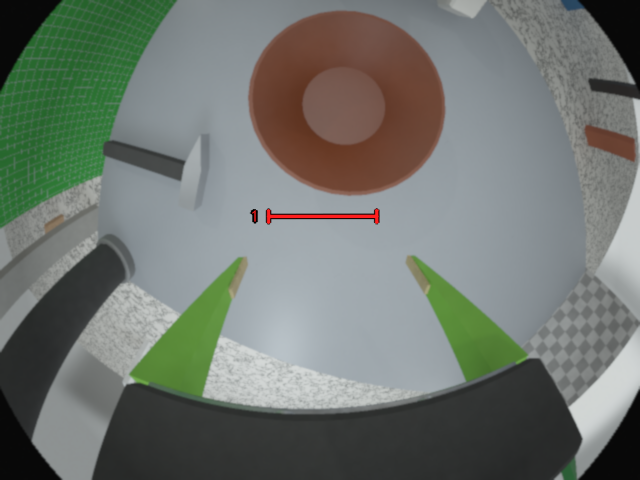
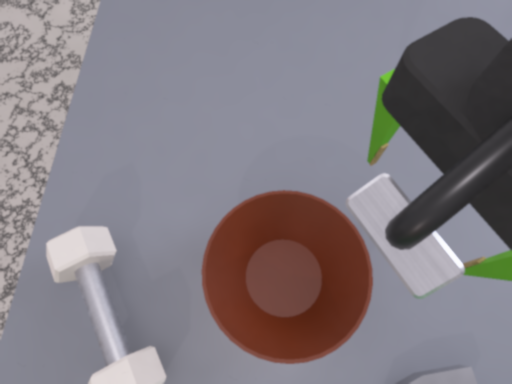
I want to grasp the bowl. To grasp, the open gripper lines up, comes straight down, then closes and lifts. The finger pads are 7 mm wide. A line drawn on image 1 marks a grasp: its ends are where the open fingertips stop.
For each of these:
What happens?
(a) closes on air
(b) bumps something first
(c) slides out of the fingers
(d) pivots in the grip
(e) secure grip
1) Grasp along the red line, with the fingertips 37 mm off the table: a
